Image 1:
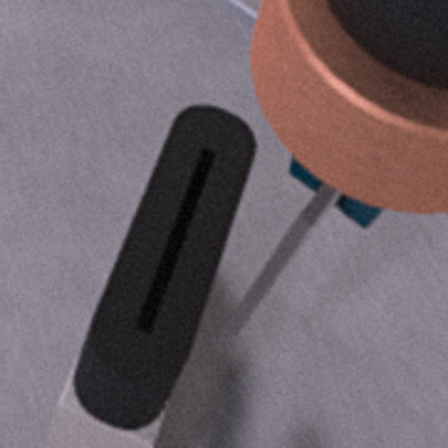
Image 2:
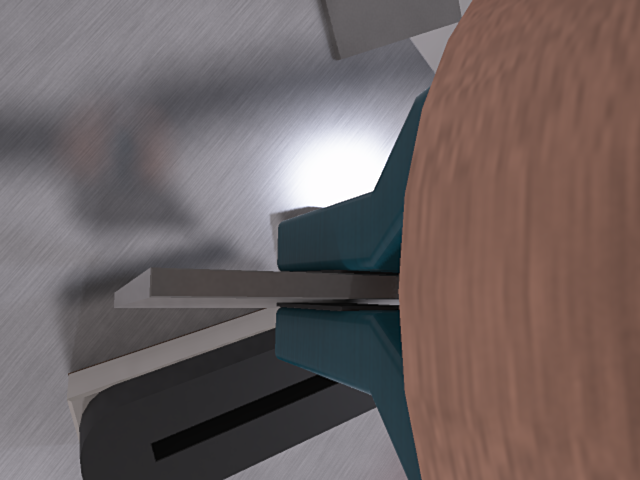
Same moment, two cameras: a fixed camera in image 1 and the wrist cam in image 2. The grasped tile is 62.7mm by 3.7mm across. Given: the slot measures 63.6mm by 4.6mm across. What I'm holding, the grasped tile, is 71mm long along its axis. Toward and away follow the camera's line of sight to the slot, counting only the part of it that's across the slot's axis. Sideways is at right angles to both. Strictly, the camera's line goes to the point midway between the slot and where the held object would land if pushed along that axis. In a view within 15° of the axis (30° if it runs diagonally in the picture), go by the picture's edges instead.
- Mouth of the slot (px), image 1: [179, 233]
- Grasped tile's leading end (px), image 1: [276, 270]
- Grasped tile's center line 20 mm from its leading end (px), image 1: [299, 237]
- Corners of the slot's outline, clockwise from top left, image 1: [203, 145], [217, 151], [150, 334], [134, 328]
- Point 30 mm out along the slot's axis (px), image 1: [202, 177]
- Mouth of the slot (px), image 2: [270, 403]
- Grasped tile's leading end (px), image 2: [238, 300]
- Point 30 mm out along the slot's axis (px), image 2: [316, 430]
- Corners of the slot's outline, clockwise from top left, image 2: [151, 443], [364, 355], [368, 369], [156, 461]
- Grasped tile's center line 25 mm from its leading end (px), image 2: [269, 297]
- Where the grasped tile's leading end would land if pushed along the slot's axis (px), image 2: [238, 300]
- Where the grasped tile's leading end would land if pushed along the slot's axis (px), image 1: [276, 271]
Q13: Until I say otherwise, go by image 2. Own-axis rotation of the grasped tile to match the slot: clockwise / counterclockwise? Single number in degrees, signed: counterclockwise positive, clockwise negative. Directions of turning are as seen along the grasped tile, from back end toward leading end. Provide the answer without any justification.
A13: +17.6
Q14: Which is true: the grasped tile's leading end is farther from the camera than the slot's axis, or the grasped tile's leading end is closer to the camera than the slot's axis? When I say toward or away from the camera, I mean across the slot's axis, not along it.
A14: Closer
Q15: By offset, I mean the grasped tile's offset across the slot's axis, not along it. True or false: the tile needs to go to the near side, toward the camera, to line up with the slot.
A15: False
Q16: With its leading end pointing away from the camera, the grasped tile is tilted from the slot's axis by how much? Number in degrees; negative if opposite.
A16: +1.4
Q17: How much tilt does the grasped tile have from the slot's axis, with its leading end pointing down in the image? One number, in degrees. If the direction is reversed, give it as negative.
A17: +2.8
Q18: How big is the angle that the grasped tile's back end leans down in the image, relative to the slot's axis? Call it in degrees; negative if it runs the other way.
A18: -2.8
